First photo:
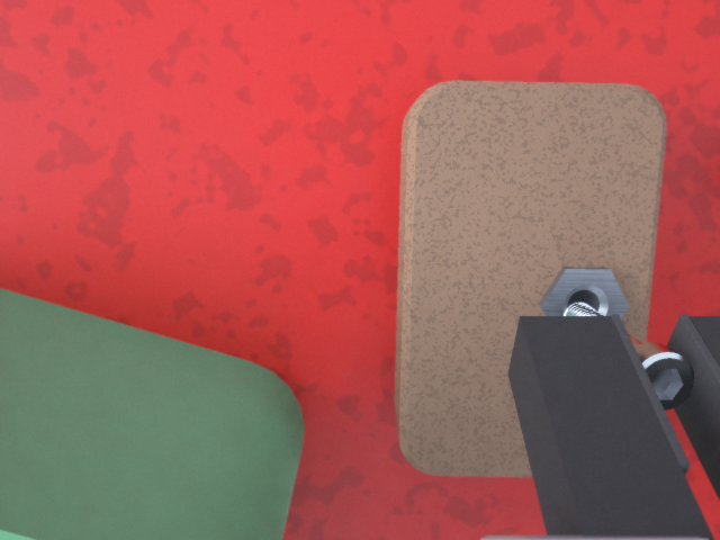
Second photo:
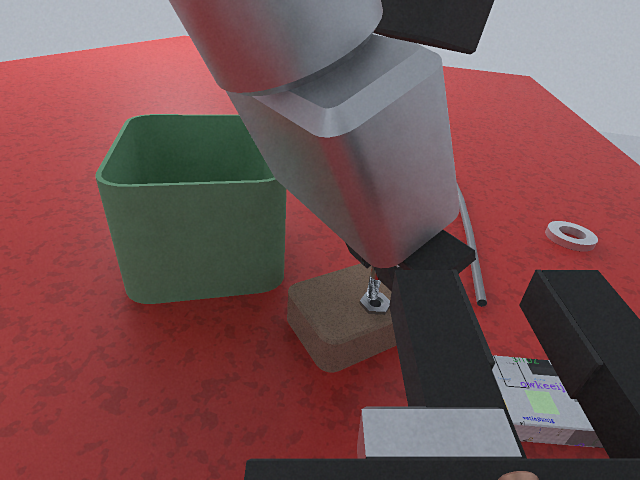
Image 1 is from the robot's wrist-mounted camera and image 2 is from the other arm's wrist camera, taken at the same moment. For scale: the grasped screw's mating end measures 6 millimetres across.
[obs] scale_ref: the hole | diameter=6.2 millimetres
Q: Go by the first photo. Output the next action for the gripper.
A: Tilt the grasped screw's tail end 4° left and 4° up in the image, pivoting on its tip. Move the grasped screw 2.2 mm right and 1.3 mm up in the image. Then push it straight in.
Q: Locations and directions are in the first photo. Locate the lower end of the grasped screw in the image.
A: (577, 316)
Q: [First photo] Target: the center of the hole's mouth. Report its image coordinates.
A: (585, 306)
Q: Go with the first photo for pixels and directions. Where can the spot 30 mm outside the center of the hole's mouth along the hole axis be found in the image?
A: (658, 355)
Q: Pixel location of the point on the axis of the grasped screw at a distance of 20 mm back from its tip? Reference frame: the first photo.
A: (630, 357)
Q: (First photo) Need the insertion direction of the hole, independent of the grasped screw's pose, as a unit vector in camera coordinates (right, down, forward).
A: [0.00, -0.17, 0.99]
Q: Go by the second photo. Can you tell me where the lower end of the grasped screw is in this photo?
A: (371, 296)
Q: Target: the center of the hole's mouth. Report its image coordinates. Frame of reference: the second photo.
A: (375, 301)
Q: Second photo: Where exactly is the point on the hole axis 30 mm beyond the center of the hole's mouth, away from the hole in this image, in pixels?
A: (385, 255)
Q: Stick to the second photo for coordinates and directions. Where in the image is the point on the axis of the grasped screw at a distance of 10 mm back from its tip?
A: (374, 282)
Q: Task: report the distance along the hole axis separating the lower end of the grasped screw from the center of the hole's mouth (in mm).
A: 2.5
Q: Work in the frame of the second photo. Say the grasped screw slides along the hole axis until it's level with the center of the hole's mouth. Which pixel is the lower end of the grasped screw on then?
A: (371, 299)
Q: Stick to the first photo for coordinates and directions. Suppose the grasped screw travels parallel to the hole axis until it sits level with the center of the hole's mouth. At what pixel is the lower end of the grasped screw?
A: (573, 313)
